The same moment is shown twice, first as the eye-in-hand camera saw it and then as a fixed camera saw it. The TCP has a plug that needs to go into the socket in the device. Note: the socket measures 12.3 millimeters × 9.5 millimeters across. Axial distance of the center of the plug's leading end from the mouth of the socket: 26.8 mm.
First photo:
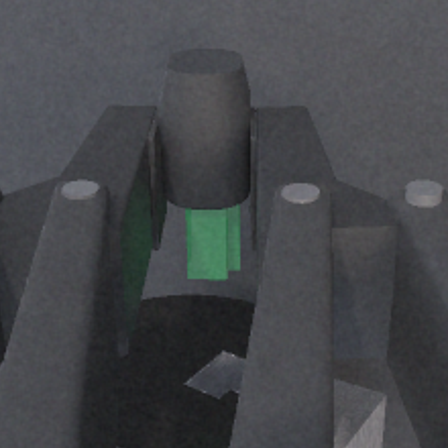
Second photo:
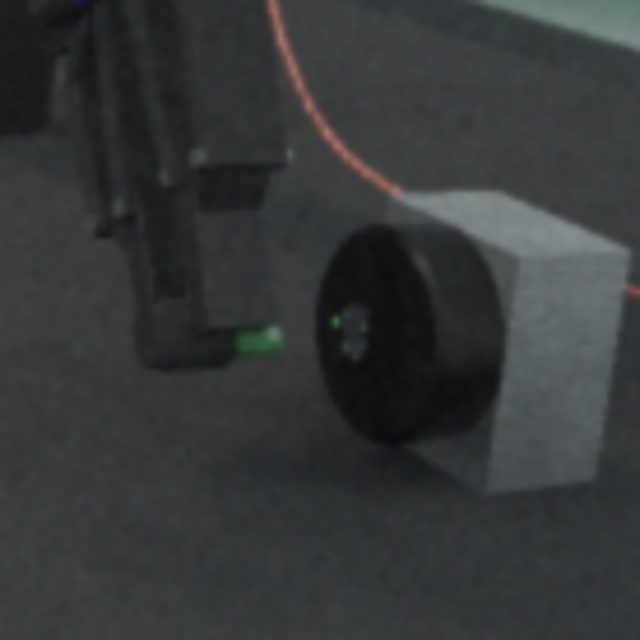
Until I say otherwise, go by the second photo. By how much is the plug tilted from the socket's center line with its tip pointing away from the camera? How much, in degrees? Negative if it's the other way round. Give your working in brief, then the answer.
If it were straight, the plug would be seen about 56° from end-on
It's seen about 57° from end-on
Its back end leans 57 - 56 = 1° farther from the camera, so its tip points closer to the camera
Answer: -1
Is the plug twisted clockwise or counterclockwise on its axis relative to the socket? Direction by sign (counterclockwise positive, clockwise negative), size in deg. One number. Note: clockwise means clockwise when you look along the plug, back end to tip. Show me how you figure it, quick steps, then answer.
Across its tip, its midline runs from [269, 307] to [277, 351]
Matched to the socket, that would run from [276, 307] to [270, 350]
So it's rolled about 33° counterclockwise
Answer: +33
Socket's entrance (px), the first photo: [221, 373]
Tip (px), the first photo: [208, 263]
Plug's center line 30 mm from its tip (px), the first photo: [205, 105]
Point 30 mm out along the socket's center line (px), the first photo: [215, 242]
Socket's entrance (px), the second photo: [355, 330]
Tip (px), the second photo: [273, 329]
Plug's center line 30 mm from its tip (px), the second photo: [172, 335]
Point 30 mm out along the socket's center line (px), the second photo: [261, 338]
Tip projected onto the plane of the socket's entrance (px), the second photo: [357, 322]
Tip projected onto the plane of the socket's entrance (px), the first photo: [214, 379]
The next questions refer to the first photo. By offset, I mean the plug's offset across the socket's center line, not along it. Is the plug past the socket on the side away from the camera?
No
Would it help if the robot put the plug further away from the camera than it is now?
Yes
